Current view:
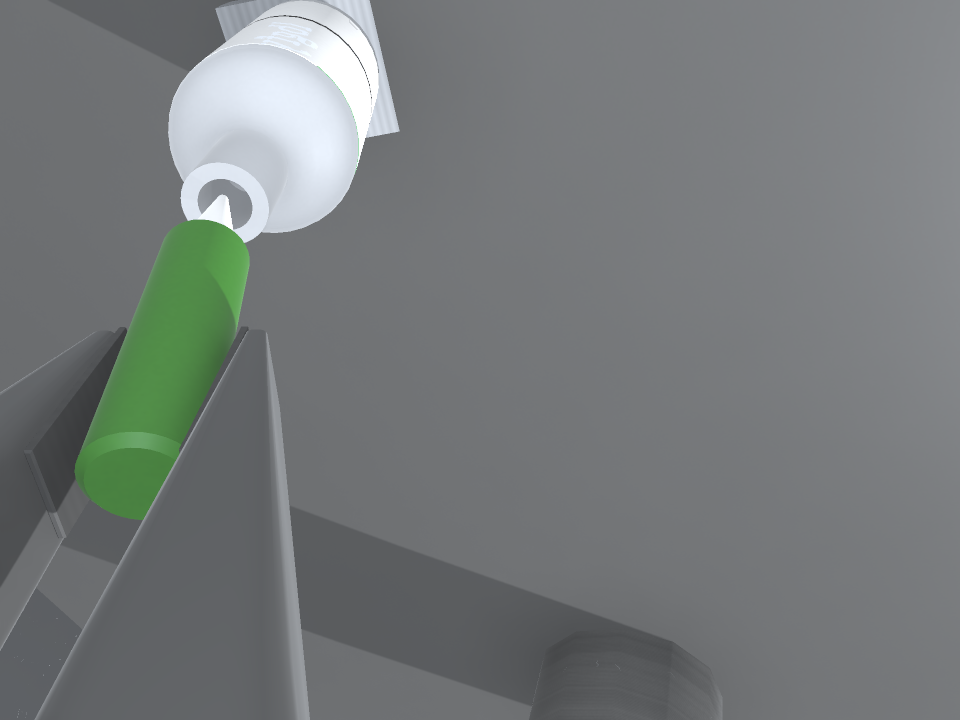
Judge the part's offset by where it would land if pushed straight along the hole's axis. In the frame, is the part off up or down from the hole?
up
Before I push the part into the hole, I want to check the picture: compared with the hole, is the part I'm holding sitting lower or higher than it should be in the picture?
higher
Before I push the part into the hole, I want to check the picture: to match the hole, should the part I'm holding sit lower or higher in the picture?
lower
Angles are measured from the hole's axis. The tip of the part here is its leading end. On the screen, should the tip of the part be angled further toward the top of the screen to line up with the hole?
No
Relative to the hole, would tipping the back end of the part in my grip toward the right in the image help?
No
